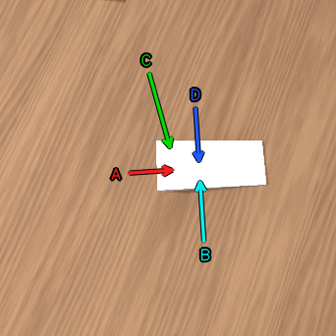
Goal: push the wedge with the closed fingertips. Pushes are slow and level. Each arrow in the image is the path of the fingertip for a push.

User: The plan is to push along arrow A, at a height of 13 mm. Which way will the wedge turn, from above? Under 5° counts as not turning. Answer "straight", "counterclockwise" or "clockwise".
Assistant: straight
